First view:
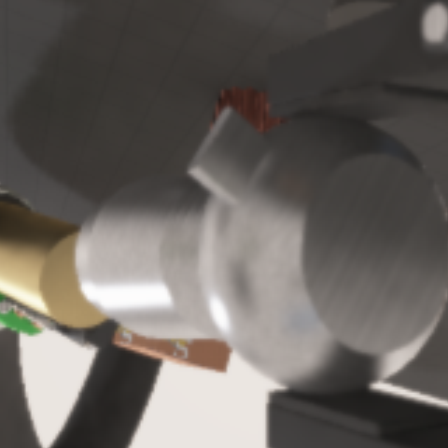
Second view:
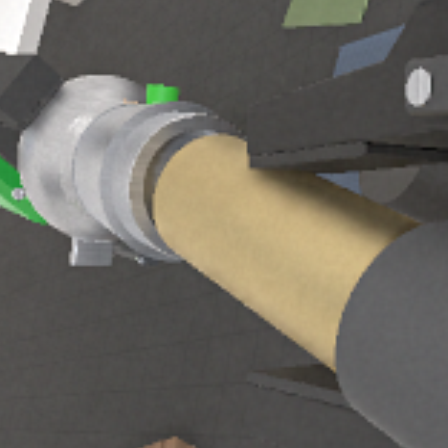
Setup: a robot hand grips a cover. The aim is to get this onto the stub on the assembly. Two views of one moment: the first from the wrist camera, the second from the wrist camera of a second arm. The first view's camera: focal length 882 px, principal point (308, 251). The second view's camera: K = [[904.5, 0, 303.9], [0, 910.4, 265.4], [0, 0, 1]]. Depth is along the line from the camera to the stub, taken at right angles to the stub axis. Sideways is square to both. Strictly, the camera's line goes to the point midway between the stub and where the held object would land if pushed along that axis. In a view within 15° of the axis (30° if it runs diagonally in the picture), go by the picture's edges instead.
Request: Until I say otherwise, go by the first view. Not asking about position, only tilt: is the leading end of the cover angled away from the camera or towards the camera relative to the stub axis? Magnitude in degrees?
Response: 6.8° away

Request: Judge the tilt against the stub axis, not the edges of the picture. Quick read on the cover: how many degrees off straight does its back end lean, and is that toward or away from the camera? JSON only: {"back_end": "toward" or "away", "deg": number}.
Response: {"back_end": "toward", "deg": 6.8}

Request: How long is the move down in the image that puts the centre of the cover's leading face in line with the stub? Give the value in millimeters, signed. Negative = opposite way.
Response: +9.8

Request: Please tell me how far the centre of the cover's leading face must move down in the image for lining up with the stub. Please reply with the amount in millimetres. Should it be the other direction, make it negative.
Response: +9.8

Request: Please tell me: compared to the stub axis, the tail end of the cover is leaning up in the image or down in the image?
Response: up

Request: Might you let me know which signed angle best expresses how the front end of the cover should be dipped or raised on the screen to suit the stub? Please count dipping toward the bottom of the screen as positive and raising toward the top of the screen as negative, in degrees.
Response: -8.3°
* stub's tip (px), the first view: (86, 279)
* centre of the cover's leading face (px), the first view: (139, 256)
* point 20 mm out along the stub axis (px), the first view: (124, 295)
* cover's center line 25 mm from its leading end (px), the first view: (192, 256)
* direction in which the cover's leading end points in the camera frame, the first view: [-0.60, 0.01, 0.80]
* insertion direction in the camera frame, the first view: [-0.64, -0.16, 0.75]
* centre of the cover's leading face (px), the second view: (199, 189)
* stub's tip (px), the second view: (213, 198)
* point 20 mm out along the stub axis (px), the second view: (168, 172)
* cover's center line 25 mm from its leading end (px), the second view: (160, 177)
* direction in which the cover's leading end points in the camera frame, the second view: [0.48, 0.19, -0.86]
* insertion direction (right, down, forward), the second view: [0.55, 0.34, -0.77]
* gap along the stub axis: 22.2 mm
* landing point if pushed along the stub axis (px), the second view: (249, 219)
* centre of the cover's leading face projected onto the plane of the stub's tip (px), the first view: (96, 242)

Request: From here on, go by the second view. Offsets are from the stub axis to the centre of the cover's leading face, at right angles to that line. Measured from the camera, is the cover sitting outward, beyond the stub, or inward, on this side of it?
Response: Outward

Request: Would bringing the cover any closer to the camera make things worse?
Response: No
